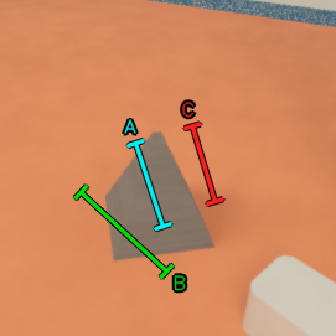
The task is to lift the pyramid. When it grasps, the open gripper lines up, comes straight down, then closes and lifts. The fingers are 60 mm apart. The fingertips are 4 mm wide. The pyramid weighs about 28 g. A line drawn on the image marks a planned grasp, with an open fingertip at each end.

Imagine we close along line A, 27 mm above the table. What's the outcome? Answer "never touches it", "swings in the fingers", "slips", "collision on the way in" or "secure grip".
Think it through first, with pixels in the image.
Open fingertips: (135, 143) and (162, 226)
Way in: clear.
The fingers overlap it by 17 mm from their tips.
Width at the pads: 20 mm
Once gripped, the pads press on it about 25° from head-on.
Weight: about 28 g
Center of mass: (156, 198), 5 mm horizontally from the middle of where it's gripped
The pads can hold that.
Answer: secure grip
